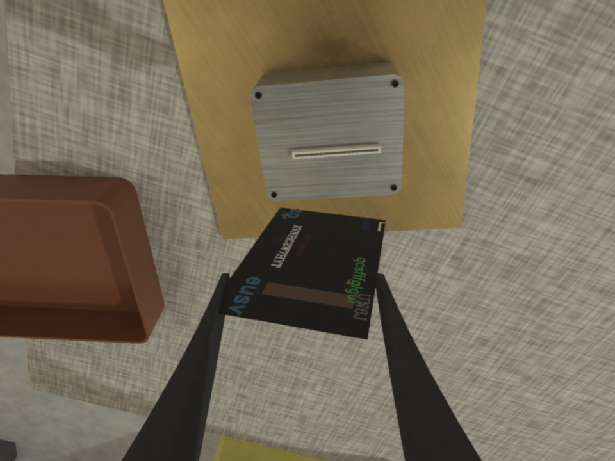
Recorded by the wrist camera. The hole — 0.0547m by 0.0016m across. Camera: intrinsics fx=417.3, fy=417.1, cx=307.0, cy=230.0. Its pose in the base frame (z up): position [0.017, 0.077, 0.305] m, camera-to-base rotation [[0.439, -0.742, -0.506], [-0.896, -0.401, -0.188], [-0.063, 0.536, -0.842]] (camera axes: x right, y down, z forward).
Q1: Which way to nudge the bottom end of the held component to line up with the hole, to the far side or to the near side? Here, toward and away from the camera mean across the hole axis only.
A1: Near side
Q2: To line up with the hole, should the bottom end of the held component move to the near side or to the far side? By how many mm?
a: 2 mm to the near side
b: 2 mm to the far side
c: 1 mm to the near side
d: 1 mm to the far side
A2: a
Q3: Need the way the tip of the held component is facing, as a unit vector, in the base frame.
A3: [0.00, -0.19, -0.98]
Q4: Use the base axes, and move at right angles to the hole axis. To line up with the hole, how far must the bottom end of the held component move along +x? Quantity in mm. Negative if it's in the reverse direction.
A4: 3
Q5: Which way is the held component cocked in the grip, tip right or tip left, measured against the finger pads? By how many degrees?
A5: 13.6° right
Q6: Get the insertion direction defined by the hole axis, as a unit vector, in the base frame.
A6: [0.00, 0.00, -1.00]
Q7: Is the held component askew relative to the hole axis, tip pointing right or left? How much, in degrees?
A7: 9.5° right
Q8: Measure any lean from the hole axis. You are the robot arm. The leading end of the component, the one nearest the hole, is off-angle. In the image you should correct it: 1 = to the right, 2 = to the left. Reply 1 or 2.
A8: 2
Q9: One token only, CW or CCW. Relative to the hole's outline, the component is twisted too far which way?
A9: CW
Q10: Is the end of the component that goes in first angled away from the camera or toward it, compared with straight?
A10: away
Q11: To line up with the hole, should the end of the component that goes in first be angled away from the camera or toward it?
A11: toward
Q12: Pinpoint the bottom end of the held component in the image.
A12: [331, 214]
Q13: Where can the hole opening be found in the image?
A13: [336, 152]
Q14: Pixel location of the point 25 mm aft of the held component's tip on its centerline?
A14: [321, 237]
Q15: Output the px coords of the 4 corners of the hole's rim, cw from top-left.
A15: [295, 154], [377, 148], [377, 151], [295, 156]
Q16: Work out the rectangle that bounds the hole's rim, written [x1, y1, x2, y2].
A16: [295, 148, 377, 156]
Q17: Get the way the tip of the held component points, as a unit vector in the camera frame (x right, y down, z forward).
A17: [0.23, -0.45, 0.86]
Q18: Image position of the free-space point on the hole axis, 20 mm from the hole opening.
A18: [335, 165]
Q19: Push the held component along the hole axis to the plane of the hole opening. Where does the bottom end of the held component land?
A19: [333, 155]
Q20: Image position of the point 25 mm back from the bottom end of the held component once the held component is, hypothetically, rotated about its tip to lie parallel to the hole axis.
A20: [330, 242]
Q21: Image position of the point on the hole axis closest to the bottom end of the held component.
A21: [335, 210]
